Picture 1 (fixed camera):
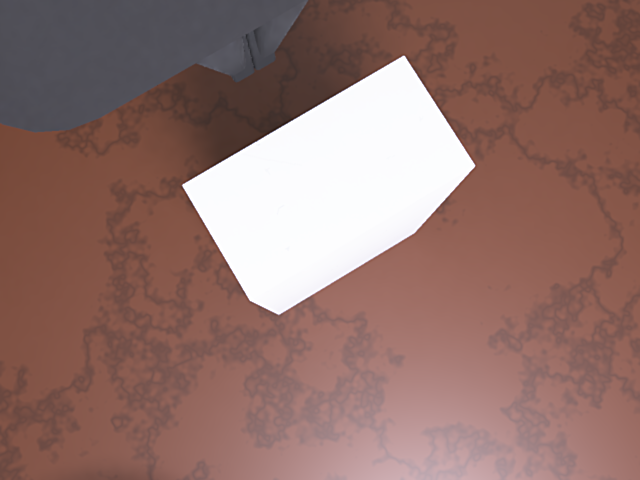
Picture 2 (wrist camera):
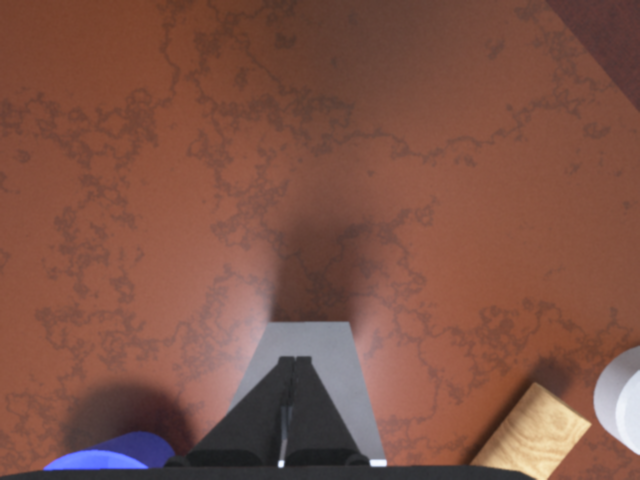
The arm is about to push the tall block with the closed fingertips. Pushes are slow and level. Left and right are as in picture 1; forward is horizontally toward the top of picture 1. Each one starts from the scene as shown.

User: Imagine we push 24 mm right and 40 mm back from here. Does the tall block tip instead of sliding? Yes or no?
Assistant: Yes

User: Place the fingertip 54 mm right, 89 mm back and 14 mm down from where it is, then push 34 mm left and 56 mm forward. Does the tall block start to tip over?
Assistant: Yes.
